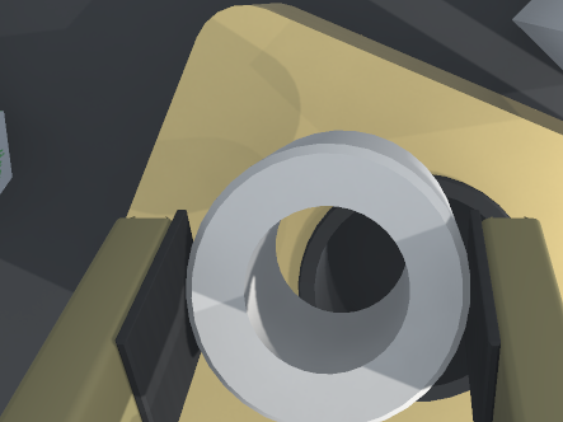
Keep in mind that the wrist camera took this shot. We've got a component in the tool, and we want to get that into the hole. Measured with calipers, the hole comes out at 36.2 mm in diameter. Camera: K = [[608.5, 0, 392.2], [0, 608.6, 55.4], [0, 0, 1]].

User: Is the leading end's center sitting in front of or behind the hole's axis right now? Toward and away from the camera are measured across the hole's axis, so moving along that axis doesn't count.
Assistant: In front

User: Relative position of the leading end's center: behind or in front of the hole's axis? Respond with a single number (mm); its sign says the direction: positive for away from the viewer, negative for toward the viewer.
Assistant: -13

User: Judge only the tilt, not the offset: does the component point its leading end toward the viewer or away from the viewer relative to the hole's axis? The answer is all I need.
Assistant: Away

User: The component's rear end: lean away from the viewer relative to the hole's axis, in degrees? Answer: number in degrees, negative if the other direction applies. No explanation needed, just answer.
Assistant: -8
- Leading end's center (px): (341, 245)
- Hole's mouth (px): (416, 291)
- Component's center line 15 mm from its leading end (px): (330, 278)
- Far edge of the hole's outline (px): (408, 387)
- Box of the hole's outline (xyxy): [314, 192, 519, 387]
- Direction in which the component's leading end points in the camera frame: [0.01, 0.03, 1.00]
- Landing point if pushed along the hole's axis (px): (348, 217)
